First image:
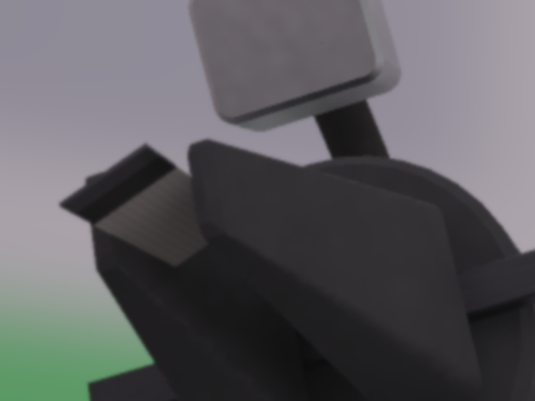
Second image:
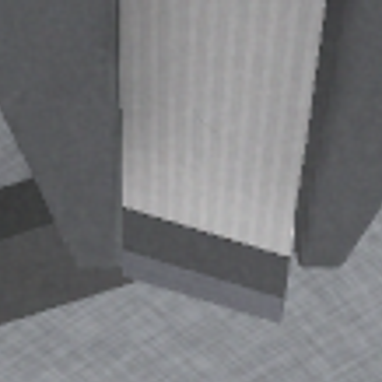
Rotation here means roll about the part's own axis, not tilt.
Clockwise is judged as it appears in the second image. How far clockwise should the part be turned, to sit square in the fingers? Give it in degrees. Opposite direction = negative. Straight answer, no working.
-19

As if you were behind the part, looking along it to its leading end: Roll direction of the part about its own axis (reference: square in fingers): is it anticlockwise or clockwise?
Clockwise

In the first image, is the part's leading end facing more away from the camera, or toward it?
Toward
